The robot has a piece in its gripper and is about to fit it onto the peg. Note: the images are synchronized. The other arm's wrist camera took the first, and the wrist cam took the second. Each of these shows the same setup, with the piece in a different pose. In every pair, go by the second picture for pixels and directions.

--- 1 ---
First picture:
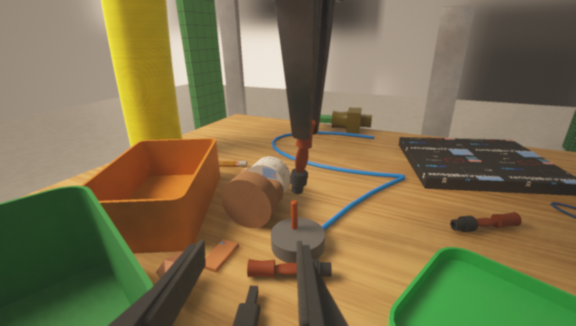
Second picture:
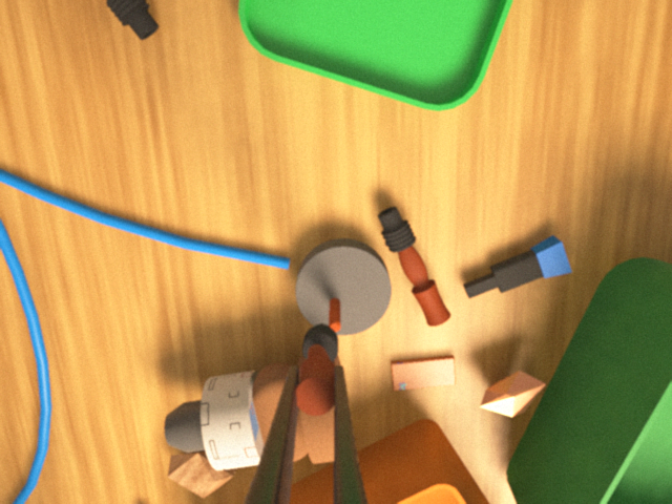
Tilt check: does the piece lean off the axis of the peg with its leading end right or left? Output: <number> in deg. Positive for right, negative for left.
+0.6

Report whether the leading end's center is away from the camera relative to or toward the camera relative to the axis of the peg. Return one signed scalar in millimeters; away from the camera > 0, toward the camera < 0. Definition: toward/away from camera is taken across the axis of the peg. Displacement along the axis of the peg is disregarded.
+0.3
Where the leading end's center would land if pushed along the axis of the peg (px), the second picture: (322, 327)
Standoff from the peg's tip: 7.0 mm

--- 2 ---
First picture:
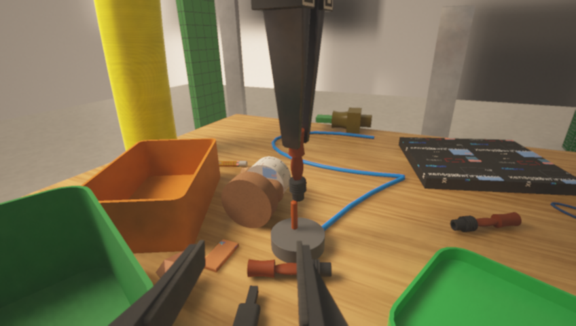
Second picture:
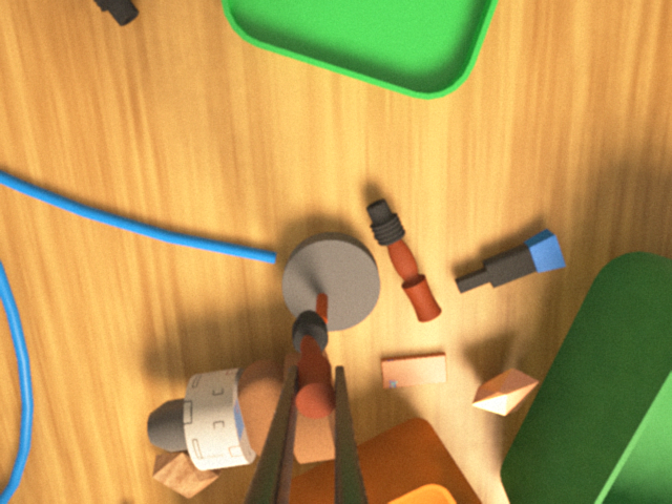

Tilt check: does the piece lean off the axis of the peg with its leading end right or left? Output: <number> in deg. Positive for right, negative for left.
-4.9

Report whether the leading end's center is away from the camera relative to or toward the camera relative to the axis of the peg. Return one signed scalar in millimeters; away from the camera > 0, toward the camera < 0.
-0.7
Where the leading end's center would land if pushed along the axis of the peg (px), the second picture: (308, 320)
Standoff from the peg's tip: 0.6 mm

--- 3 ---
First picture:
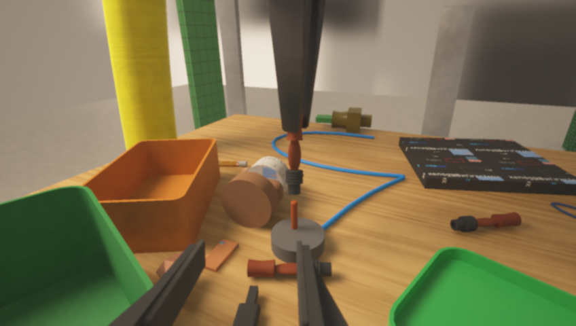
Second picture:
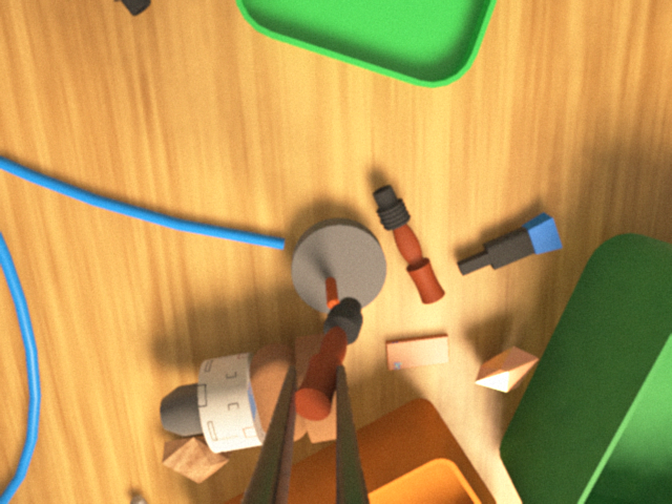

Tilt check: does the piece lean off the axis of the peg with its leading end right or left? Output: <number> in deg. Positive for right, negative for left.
+16.0

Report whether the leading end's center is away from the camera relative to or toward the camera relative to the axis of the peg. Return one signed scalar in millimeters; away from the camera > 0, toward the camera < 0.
-2.9
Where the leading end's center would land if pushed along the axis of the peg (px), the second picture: (348, 296)
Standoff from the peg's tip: 11.9 mm

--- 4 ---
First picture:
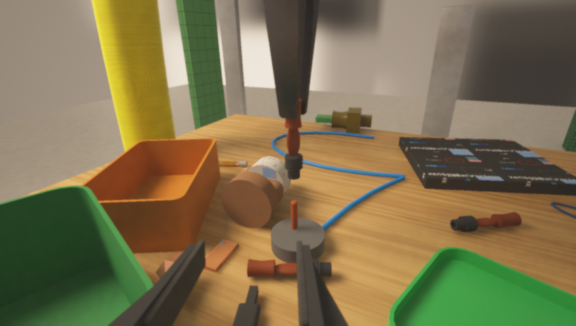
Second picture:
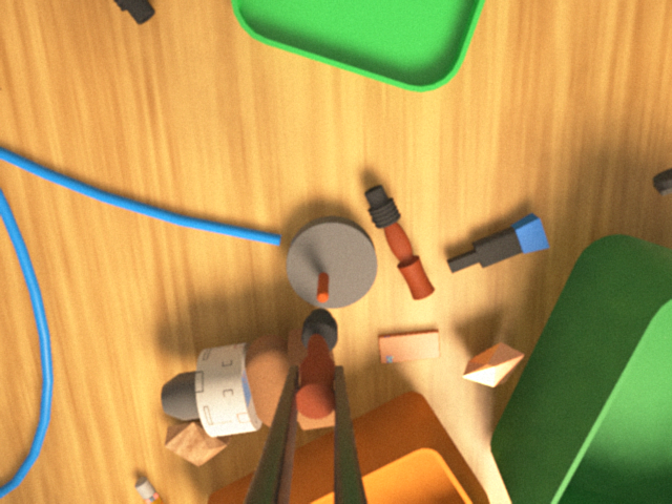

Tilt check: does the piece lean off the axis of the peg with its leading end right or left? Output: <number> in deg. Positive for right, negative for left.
0.0

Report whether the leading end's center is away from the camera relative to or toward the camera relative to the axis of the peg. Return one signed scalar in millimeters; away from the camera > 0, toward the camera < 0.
0.0
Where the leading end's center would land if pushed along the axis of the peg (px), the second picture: (322, 297)
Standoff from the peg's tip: 22.7 mm
